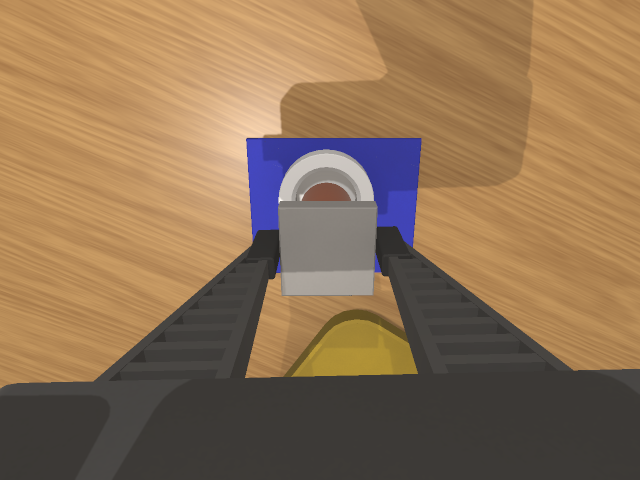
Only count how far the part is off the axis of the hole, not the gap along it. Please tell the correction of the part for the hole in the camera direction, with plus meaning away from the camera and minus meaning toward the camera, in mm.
-1.1 mm
